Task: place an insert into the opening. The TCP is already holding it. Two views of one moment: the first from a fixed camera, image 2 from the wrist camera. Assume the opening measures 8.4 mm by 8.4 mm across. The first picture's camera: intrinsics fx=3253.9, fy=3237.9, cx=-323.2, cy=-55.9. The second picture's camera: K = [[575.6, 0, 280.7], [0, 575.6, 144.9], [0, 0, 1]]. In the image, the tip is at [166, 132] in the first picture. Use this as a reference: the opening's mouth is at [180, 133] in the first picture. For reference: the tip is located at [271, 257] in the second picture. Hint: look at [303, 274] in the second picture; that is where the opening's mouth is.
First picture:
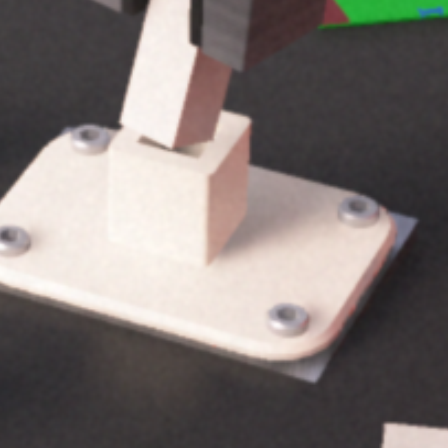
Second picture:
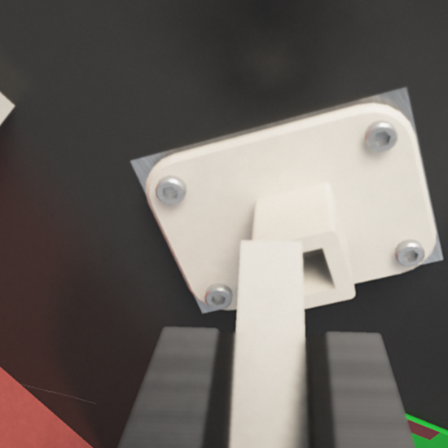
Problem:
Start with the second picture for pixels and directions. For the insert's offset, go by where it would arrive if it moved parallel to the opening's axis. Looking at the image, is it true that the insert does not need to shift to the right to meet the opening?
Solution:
No

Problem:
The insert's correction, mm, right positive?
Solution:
5 mm

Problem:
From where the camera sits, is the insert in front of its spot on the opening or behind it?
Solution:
in front

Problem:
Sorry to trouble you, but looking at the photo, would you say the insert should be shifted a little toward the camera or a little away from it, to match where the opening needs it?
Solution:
away

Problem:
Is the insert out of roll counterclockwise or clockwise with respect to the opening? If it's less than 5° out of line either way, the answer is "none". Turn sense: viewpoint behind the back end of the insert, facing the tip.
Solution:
clockwise

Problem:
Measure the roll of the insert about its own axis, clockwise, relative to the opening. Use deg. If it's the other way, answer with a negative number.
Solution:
18

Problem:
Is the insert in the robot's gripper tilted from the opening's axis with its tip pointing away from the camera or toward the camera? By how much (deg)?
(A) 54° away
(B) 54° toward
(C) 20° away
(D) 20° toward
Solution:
D

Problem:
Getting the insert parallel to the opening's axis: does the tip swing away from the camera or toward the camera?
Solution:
away

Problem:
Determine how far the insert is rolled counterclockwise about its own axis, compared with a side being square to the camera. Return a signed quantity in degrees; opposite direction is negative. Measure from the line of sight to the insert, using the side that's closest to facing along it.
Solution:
-1
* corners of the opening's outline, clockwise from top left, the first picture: [162, 108], [224, 124], [198, 159], [135, 142]
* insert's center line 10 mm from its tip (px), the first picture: [186, 55]
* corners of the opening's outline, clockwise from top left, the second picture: [270, 259], [322, 247], [335, 288], [285, 299]
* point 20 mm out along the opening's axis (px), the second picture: [307, 378]
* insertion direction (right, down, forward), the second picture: [0.01, -0.46, 0.89]
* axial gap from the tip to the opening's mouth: 7 mm
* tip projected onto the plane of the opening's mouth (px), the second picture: [272, 228]
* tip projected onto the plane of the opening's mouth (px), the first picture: [165, 178]
